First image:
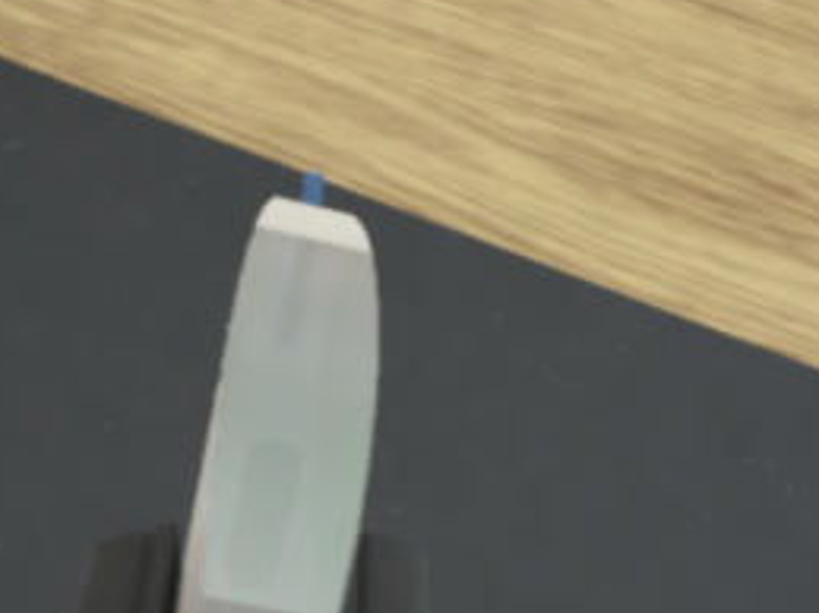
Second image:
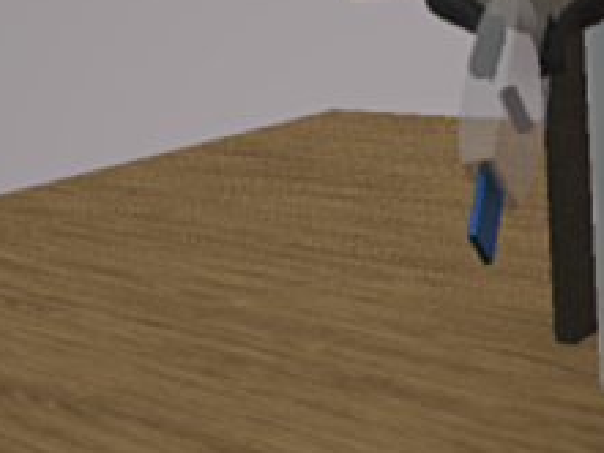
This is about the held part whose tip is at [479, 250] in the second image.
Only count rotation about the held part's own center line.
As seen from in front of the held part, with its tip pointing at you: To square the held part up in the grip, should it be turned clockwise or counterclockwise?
Clockwise
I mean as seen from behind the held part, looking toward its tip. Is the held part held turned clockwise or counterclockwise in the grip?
Clockwise
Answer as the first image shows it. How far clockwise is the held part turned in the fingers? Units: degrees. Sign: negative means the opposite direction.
14
